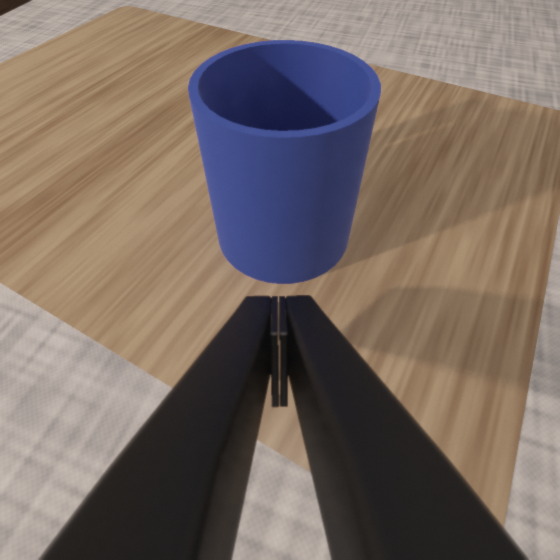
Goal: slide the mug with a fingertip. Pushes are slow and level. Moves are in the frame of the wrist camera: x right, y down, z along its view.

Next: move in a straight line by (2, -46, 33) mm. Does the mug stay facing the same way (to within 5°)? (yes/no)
yes
